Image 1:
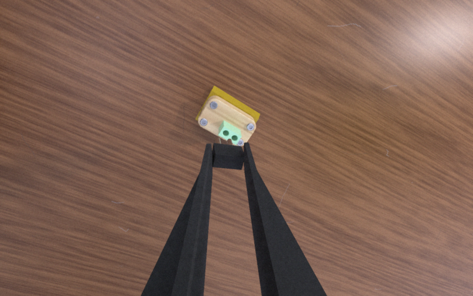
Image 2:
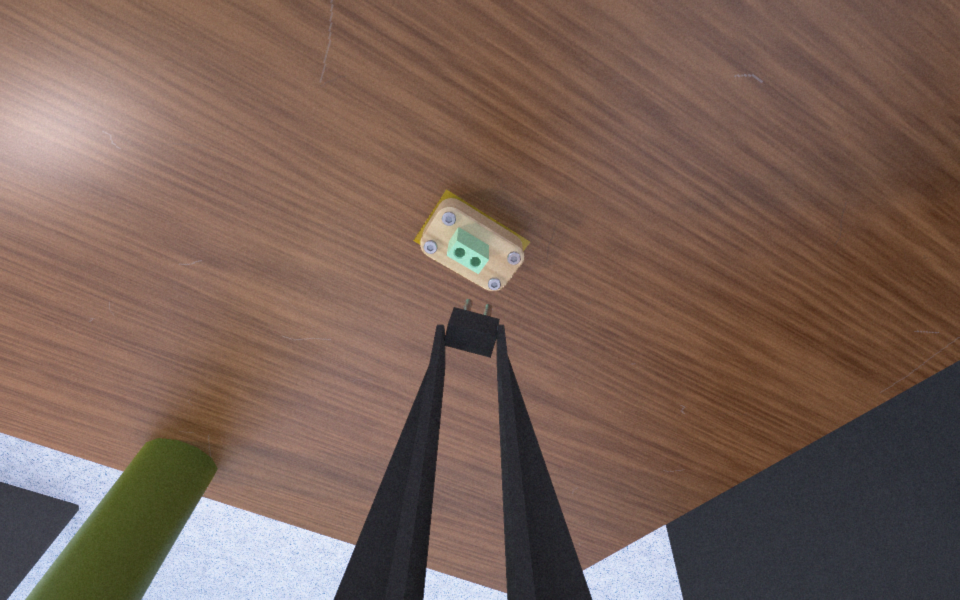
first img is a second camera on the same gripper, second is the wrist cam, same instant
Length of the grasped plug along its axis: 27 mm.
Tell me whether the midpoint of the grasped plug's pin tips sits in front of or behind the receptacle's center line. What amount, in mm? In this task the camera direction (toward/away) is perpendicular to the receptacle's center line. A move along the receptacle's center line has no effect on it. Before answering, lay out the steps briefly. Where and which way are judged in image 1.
Image 1: tip at [223, 139], receptacle at [230, 135]
Image 2: tip at [478, 305], receptacle at [467, 257]
Let g be the gap along the axis, d the offset away from image 1's camera, and s the offset to the right in image 1
s ≈ -4.8 mm
In image 1 it looks 2.3 mm out along the axis: 0.37 g + 0.93 d + 0.03 s = 2.3
In image 2 it looks 18.1 mm out along the axis: 0.43 g - 0.9 d + 0.09 s = 18.1
Solving: g = 26.5 mm, d = -7.9 mm
Answer: In front, 7.9 mm
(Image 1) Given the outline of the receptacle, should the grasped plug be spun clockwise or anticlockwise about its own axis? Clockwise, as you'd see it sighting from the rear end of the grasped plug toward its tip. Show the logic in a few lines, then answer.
Across its tip, its midline runs from [215, 138] to [231, 140]
Matched to the receptacle, that would run from [216, 136] to [230, 143]
So it's rolled about 20° anticlockwise
Answer: Clockwise
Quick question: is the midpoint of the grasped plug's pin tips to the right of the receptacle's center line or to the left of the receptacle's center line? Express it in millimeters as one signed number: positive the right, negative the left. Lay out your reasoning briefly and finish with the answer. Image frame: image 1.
Tip at [223, 139], receptacle at [230, 135]
Gap along the axis ≈ 26.4 mm
Pushed straight in, it lands at [223, 126]
Its miss has a component of 6.2 px to the left
Scale that way ≈ 1.29 px/mm
Offset = 6.2 / 1.29 = 4.8 mm
Answer: -4.8
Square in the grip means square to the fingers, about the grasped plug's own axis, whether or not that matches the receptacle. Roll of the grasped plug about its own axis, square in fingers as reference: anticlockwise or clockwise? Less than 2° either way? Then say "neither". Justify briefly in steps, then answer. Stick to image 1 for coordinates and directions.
Across its tip, its midline runs from [215, 138] to [231, 140]
Square in the fingers, that would run from [215, 140] to [231, 139]
So it's rolled about 13° clockwise
Answer: Clockwise
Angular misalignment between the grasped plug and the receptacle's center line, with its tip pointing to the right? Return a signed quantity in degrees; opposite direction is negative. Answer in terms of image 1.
-6
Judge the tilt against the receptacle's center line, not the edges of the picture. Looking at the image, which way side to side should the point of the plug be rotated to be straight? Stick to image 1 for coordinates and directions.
Right
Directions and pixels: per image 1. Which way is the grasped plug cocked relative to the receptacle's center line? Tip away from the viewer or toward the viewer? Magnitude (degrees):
Toward, 5°
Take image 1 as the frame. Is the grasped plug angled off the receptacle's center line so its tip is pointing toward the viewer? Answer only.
Yes
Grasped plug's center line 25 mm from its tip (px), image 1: [228, 160]
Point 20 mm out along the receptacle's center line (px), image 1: [231, 146]
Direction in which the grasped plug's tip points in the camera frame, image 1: [-0.16, -0.49, 0.86]
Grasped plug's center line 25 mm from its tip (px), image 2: [470, 337]
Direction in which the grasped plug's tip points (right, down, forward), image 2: [0.11, -0.44, 0.89]
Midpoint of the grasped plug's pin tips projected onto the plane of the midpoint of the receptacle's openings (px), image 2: [479, 273]
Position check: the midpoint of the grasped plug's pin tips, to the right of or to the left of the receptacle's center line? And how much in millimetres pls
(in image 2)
Right, 5.4 mm
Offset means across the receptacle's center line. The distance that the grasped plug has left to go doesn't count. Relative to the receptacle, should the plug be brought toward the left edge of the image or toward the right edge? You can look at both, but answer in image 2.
It should be brought toward the left edge.
